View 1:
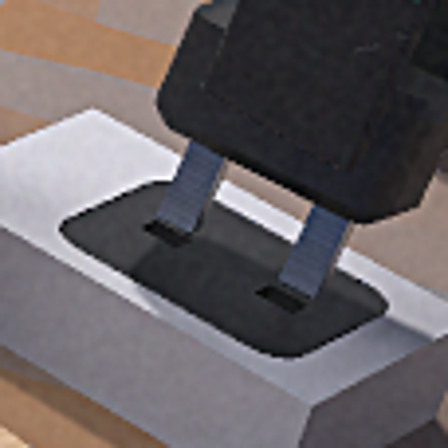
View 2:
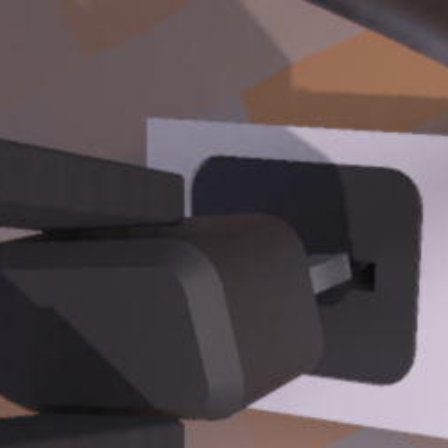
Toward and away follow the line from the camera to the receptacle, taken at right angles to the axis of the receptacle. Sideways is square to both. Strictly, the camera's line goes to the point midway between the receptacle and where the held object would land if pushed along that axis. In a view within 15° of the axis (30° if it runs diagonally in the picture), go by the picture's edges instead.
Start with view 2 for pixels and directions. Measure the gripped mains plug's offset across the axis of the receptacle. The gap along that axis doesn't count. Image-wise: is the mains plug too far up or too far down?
Too far up
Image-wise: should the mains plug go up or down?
Down
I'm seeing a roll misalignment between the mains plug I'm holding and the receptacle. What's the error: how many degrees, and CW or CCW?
7° CCW
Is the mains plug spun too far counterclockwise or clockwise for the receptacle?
Counterclockwise
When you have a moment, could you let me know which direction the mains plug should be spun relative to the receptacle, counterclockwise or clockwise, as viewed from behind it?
Clockwise
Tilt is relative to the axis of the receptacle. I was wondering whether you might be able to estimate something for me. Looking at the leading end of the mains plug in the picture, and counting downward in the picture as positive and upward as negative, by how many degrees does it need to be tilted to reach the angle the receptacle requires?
+12°
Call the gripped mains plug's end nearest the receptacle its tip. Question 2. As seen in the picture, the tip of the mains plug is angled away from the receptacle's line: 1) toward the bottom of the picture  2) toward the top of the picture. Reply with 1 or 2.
2
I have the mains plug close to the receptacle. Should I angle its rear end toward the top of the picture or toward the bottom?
Top
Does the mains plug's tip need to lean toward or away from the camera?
It needs to lean away from the camera.
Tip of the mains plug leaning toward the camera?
Yes
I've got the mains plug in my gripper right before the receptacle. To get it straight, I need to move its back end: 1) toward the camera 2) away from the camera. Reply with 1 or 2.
1
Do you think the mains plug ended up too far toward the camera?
No
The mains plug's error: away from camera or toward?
Away from the camera.
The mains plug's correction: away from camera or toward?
Toward the camera.
